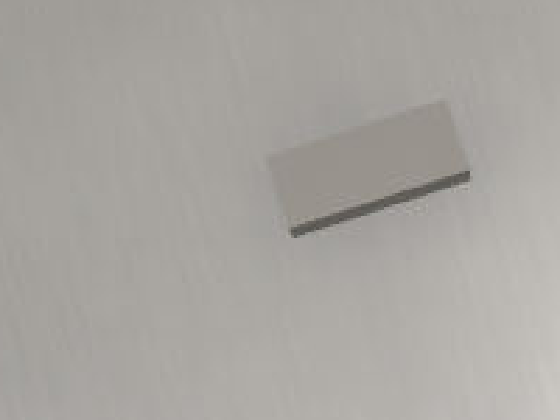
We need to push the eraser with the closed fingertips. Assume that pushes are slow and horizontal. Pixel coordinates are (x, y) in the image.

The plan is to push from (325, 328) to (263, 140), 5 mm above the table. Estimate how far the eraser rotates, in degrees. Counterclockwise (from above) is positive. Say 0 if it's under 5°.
-50
